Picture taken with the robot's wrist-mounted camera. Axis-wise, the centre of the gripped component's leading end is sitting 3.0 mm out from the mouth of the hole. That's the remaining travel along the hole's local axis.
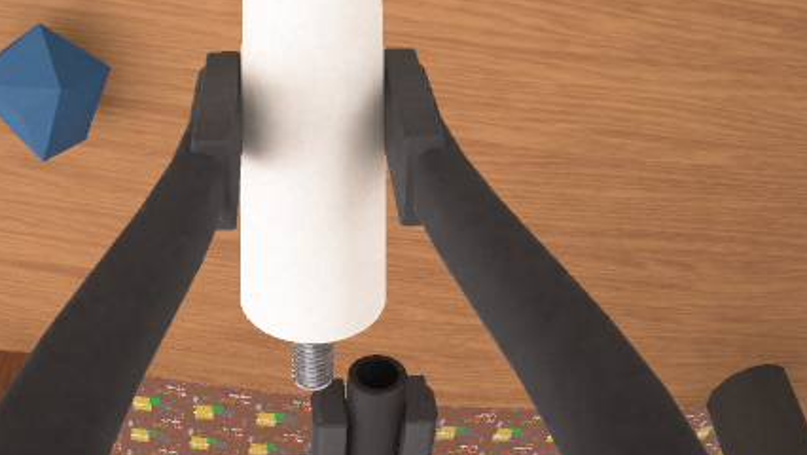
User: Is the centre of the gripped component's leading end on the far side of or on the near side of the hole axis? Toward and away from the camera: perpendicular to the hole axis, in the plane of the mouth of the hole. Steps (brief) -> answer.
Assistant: Tip at (312, 377), hole at (377, 373)
Gap along the axis ≈ 3.0 mm
Pushed straight in, it lands at (312, 387)
Its miss has a component of 16.0 px to the near side
Scale that way ≈ 3.61 px/mm
Offset = 16.0 / 3.61 = 4.4 mm
Answer: near side

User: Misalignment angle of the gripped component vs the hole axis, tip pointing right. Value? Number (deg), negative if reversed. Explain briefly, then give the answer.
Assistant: Tip at (312, 377)
50 mm back along its center line: (313, 156)
If it were straight, that would be at (315, 156)
The difference has a component of 2.5 px left
At about 6.28 px/mm, that's 2.5 / 6.28 = 0.4 mm
Its back end leans asin(0.4 / 50) = 0° that way
Answer: 0
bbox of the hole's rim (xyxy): [356, 359, 399, 389]
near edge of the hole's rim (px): (377, 389)
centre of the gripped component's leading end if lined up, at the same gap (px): (378, 363)
